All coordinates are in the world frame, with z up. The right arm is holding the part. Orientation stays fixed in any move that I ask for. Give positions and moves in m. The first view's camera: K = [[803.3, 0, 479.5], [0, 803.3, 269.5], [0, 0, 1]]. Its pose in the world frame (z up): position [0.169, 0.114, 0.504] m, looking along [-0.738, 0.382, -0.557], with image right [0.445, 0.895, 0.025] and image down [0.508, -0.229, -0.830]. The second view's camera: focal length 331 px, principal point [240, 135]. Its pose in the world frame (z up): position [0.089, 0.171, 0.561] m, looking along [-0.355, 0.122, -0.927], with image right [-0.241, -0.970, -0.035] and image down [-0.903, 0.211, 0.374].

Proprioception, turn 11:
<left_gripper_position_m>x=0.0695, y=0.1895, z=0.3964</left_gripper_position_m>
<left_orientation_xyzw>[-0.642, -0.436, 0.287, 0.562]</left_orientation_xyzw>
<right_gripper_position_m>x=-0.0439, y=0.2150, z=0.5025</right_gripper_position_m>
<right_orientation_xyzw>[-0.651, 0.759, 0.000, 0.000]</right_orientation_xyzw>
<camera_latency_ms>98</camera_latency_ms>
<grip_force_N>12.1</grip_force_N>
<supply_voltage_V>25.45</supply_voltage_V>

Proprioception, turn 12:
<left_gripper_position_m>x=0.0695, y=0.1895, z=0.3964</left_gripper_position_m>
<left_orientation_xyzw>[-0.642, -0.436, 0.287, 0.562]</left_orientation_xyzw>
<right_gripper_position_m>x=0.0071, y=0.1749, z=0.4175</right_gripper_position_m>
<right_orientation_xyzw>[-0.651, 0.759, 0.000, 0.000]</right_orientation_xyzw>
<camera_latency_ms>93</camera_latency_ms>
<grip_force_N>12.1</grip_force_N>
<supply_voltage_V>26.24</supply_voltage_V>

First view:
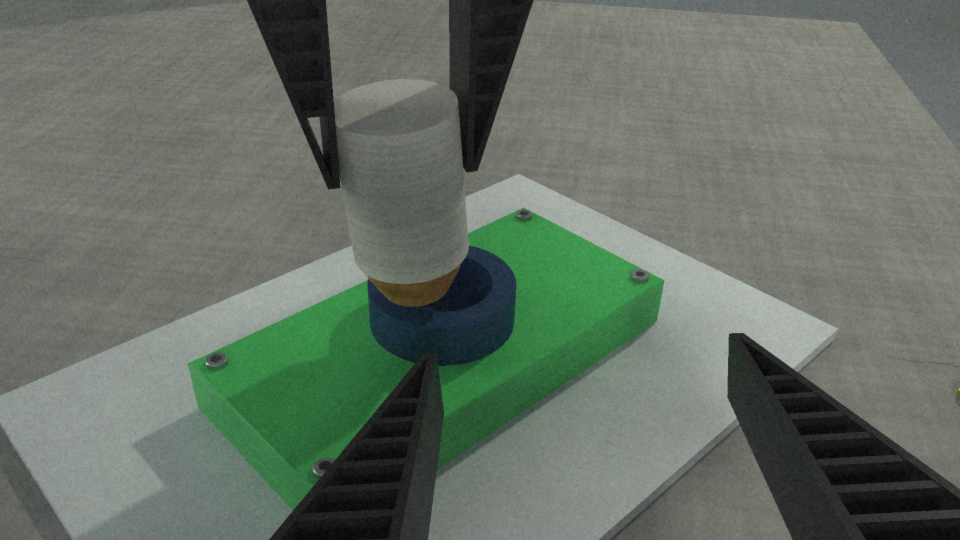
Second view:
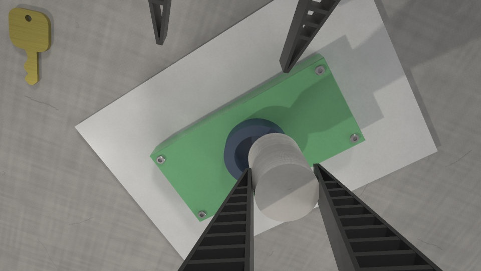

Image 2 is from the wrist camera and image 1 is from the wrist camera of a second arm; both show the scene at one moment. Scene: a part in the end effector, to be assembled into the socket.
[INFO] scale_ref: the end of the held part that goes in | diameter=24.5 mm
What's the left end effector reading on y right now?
0.1895
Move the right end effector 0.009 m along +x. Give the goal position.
x=0.0161, y=0.1749, z=0.4175
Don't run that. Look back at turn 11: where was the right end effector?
x=-0.0439, y=0.2150, z=0.5025
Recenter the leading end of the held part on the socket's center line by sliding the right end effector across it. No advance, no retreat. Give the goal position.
x=0.0021, y=0.1846, z=0.4175
